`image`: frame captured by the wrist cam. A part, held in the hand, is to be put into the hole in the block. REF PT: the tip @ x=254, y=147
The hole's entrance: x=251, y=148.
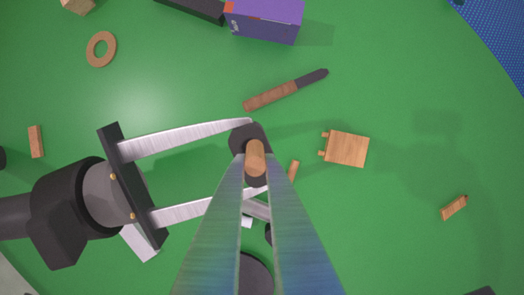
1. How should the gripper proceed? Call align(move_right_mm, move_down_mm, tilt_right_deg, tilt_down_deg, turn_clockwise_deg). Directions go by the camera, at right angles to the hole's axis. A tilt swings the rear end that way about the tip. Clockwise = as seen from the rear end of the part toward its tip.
align(-2.4, 3.3, 0, 0, 0)
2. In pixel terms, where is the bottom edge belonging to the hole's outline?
x=251, y=158
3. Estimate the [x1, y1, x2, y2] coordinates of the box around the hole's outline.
[241, 139, 261, 158]
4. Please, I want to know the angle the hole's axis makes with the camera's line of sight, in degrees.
15°
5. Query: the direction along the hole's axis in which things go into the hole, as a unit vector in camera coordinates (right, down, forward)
[-0.03, -0.26, 0.96]
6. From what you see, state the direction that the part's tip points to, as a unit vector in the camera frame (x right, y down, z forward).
[-0.03, -0.26, 0.96]
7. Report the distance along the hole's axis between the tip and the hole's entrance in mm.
9.0 mm
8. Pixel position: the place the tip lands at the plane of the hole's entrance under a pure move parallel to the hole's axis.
x=254, y=143
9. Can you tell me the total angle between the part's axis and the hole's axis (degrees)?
0°
